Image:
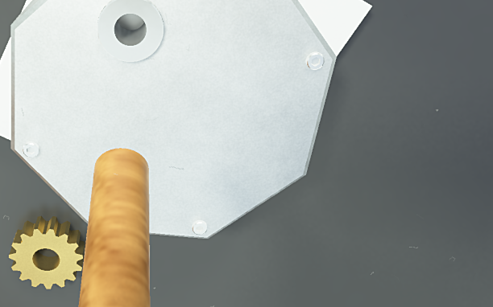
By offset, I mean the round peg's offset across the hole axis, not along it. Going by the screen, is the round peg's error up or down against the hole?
The error is down on the screen.

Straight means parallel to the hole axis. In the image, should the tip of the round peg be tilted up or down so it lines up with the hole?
down

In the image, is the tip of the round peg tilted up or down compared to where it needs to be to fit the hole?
up

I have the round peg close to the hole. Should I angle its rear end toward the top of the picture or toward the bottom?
Top
